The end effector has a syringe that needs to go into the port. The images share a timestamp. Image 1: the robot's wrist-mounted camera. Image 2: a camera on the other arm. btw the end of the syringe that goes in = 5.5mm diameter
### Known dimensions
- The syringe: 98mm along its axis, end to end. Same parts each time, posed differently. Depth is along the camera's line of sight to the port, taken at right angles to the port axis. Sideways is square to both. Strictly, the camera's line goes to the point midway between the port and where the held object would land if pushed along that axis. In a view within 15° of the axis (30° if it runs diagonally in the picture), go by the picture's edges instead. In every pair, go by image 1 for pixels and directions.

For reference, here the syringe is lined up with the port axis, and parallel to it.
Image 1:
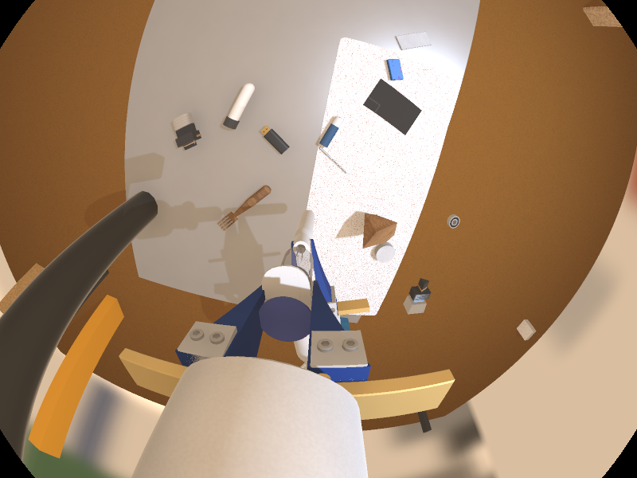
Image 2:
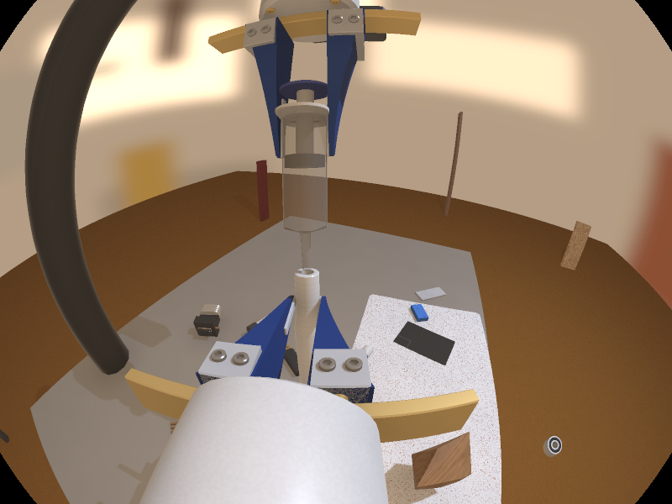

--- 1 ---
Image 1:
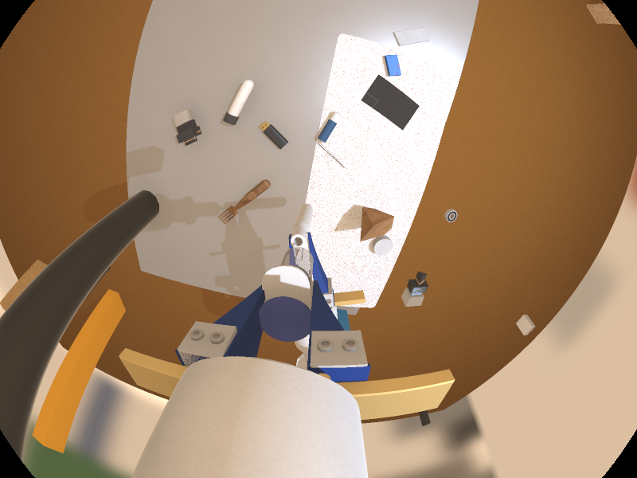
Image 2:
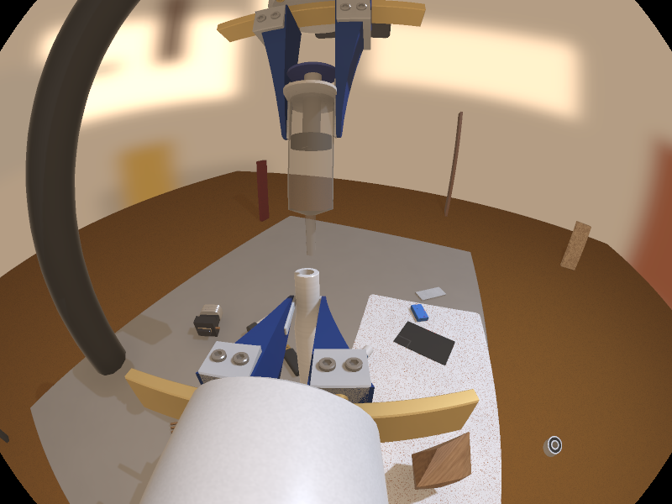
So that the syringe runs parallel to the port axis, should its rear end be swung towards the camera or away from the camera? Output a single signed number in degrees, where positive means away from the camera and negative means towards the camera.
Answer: 2
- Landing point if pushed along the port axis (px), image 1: (301, 244)
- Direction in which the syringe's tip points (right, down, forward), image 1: [0.01, -0.32, 0.95]
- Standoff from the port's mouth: 11.1 mm

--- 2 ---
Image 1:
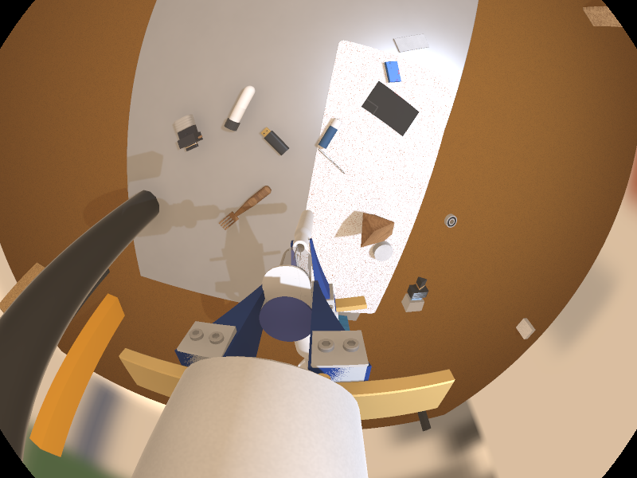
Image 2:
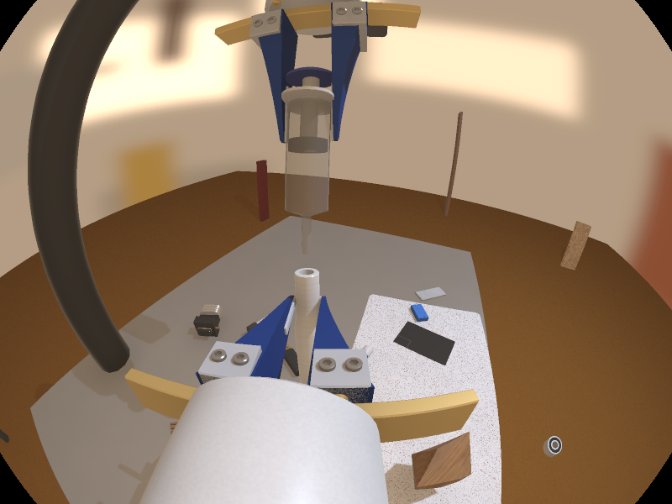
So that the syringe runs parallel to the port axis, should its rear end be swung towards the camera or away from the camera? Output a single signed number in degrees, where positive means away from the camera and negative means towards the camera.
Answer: 1
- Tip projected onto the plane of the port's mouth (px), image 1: (299, 245)
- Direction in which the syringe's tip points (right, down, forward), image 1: [-0.02, -0.32, 0.95]
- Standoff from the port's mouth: 10.1 mm

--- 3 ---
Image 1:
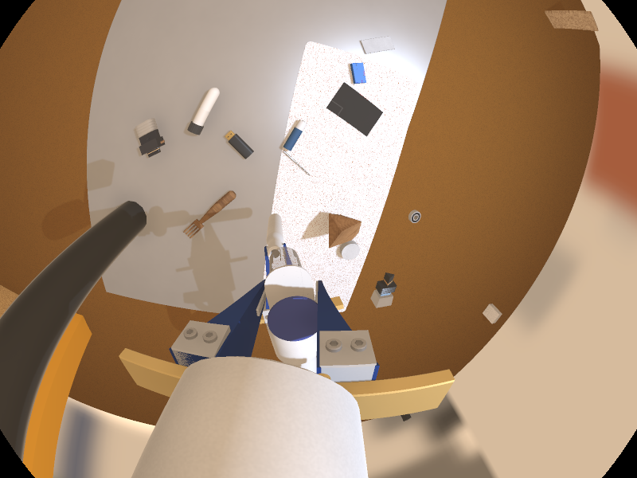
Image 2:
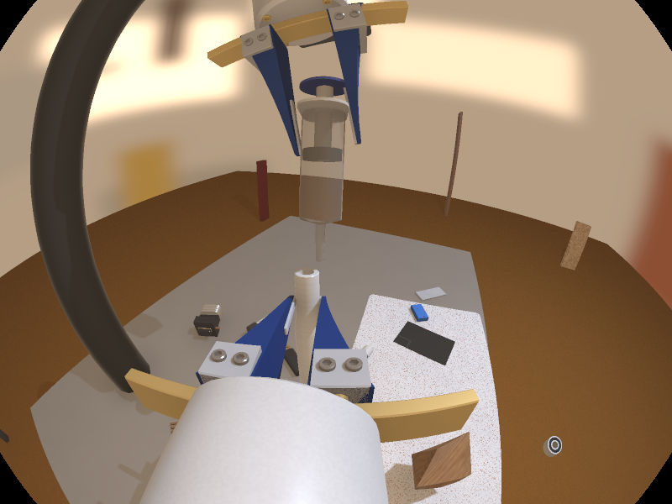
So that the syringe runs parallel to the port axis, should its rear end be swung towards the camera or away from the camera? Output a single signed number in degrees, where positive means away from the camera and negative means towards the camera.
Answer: 0
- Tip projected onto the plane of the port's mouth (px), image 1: (282, 247)
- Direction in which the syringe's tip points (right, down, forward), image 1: [-0.21, -0.32, 0.93]
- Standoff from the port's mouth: 5.1 mm

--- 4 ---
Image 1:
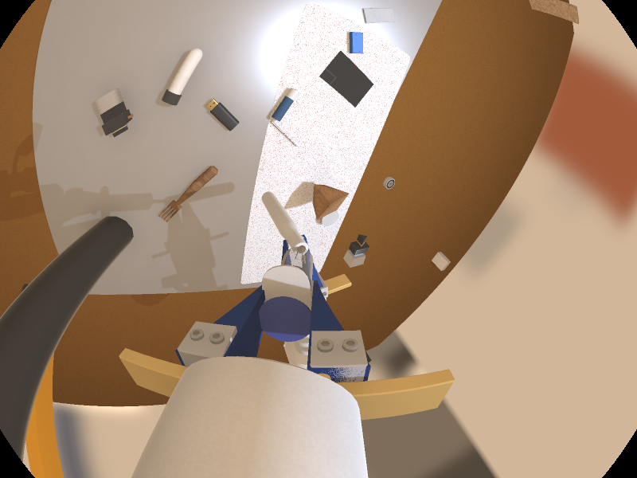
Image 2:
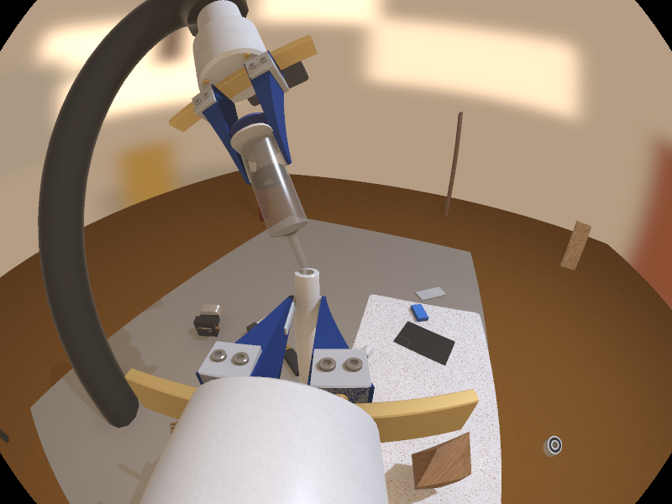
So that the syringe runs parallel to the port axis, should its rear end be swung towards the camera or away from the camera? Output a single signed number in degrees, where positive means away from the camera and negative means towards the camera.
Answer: 24
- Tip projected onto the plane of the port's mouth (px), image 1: (300, 248)
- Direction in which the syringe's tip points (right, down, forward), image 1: [0.01, -0.32, 0.95]
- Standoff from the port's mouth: 1.2 mm

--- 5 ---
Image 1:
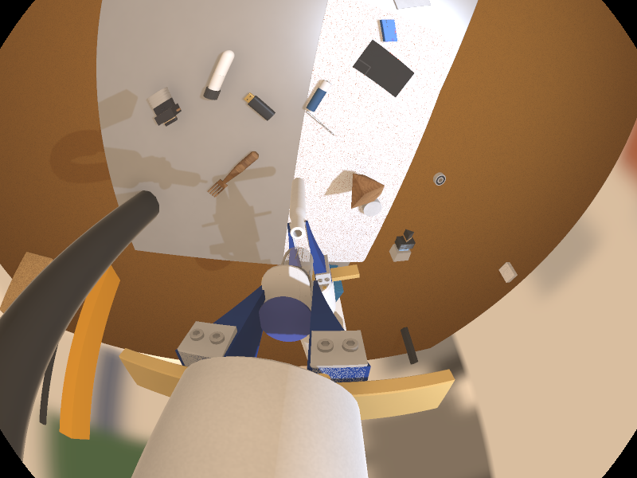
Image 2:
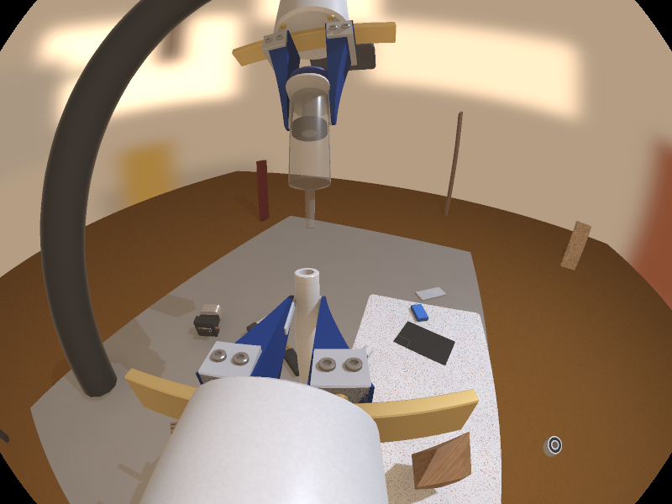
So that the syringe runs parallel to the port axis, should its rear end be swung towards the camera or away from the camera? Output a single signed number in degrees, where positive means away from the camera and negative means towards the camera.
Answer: 17
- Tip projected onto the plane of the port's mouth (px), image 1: (300, 233)
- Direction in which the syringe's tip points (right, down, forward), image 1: [0.01, -0.32, 0.95]
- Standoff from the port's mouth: 24.8 mm
